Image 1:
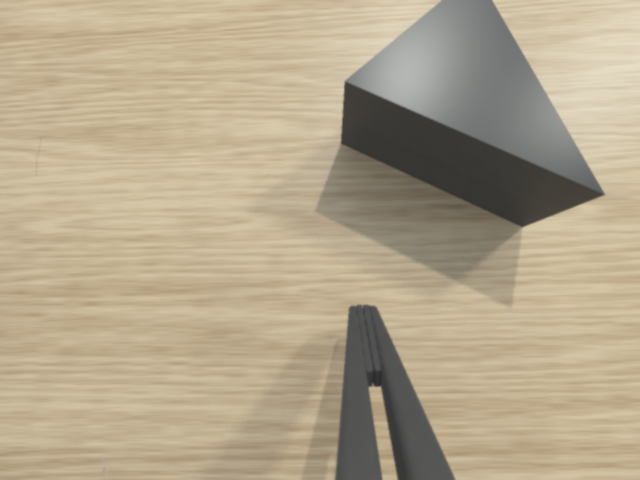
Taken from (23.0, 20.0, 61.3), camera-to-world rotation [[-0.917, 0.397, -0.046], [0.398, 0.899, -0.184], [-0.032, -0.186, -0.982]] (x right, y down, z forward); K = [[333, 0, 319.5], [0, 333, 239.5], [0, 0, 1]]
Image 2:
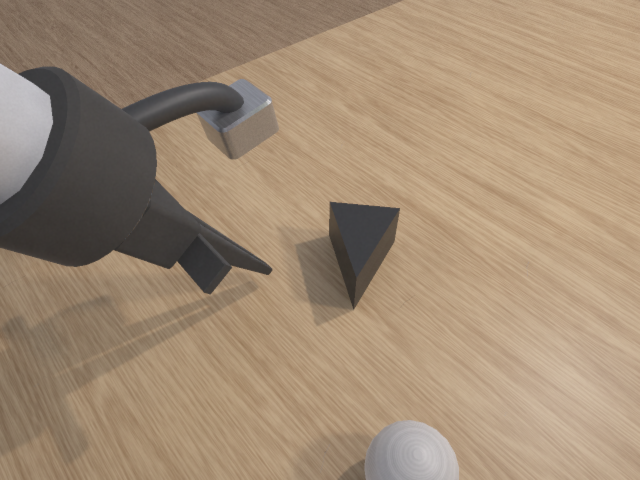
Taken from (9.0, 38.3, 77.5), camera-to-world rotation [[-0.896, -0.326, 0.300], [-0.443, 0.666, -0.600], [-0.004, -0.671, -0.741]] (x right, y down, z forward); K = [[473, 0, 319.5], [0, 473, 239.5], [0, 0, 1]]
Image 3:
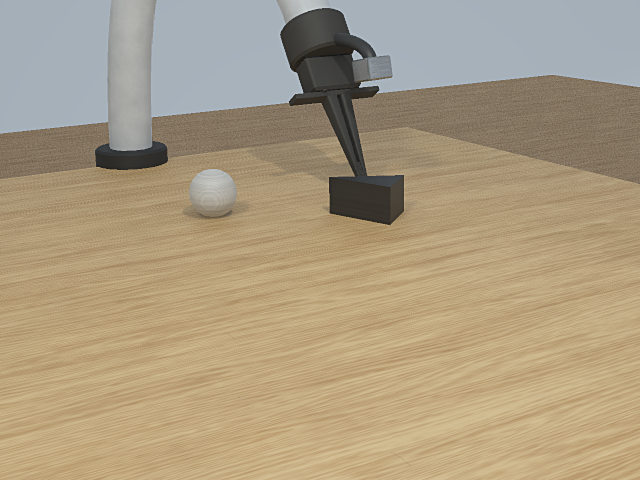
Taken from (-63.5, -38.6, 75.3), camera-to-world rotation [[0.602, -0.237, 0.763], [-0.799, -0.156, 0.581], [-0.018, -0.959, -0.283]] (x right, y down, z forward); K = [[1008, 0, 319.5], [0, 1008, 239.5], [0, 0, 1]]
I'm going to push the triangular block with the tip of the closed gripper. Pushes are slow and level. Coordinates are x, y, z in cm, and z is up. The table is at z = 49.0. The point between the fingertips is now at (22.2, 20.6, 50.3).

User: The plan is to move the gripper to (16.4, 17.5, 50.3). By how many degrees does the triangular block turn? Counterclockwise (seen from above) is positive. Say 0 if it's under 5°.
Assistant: 19
